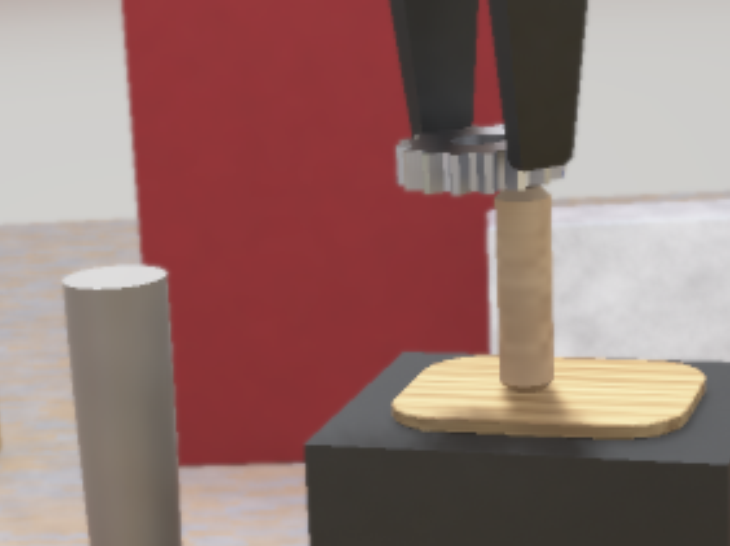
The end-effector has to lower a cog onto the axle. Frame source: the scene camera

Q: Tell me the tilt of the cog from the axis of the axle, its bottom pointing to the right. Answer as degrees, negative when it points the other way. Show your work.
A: Bottom at x=481, y=178
10 mm back along its center line: x=479, y=124
If it were straight, that would be at x=479, y=124
The difference has a component of 0.6 px to the left
At about 5.47 px/mm, that's 0.6 / 5.47 = 0.1 mm
Its upper end leans asin(0.1 / 10) = 1° that way, so its bottom points to the right
Final answer: 1

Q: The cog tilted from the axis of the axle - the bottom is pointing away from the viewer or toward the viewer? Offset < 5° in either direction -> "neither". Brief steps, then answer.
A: If it were straight, the cog would be seen about 80° from end-on
It's seen about 79° from end-on
Its upper end leans 80 - 79 = 1° toward the viewer, so its bottom points away from the viewer
Final answer: neither
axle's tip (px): x=522, y=185
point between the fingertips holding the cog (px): x=489, y=155
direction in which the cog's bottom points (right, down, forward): [0.09, 0.95, 0.31]
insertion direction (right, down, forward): [0.07, 0.95, 0.30]
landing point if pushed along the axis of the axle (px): x=481, y=192
